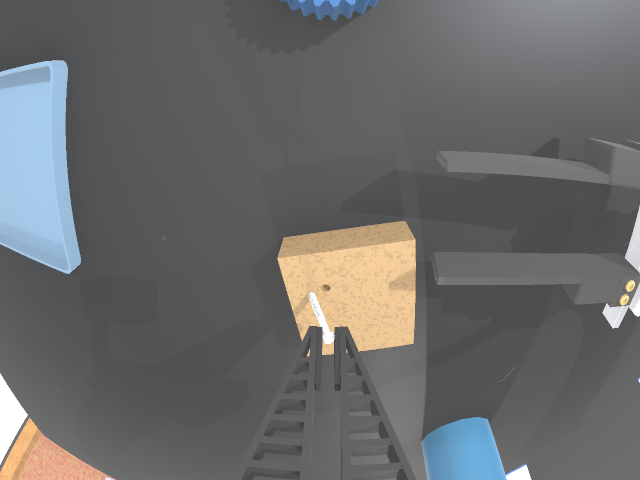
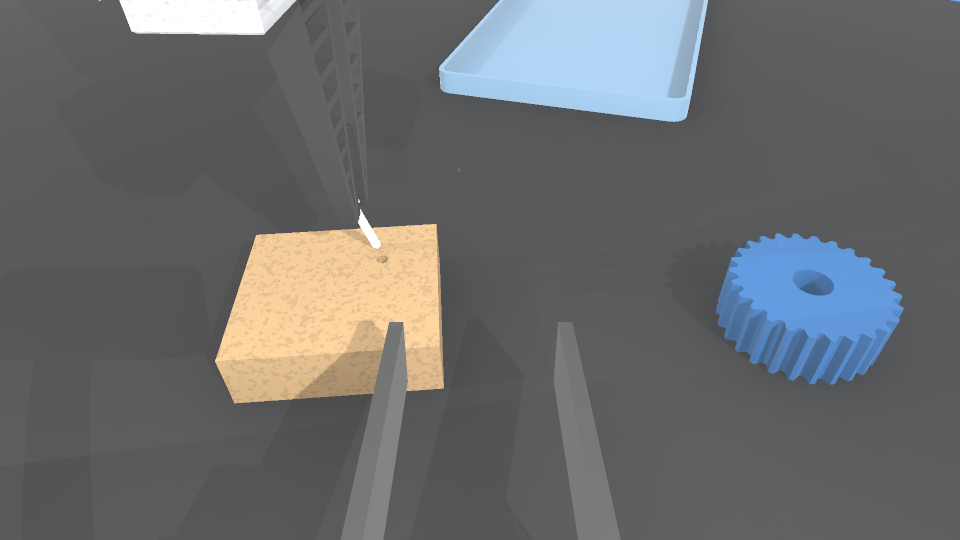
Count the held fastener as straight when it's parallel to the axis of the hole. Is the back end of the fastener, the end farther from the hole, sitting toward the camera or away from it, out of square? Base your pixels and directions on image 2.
Toward the camera
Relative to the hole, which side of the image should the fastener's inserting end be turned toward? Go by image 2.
Left
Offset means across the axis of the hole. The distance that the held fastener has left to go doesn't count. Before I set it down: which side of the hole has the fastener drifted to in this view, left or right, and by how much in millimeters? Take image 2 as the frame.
Left, 1.0 millimeters
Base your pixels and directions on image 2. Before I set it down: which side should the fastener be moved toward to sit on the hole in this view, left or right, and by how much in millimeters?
Right, 1.0 millimeters
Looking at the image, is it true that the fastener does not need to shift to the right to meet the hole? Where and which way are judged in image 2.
No
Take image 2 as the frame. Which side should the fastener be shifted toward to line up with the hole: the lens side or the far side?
the lens side
